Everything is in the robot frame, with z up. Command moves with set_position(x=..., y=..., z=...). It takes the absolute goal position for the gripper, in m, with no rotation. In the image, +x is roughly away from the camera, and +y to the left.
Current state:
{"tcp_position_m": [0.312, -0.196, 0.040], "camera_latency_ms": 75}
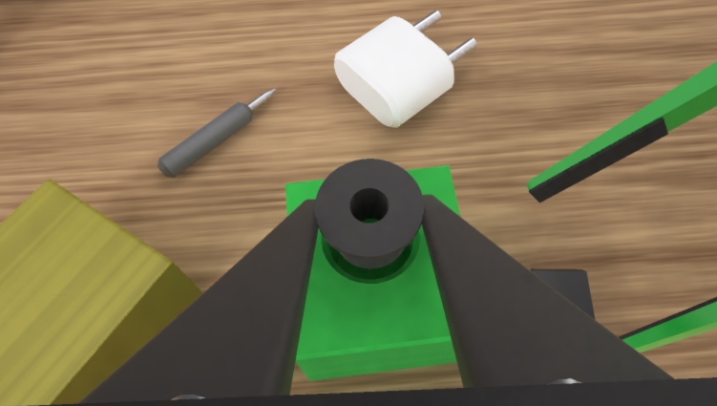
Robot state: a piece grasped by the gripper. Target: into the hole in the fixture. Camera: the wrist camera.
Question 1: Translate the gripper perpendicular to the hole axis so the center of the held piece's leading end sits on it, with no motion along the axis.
set_position(x=0.312, y=-0.196, z=0.040)
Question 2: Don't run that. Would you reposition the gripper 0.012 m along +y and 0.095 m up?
set_position(x=0.312, y=-0.184, z=0.135)
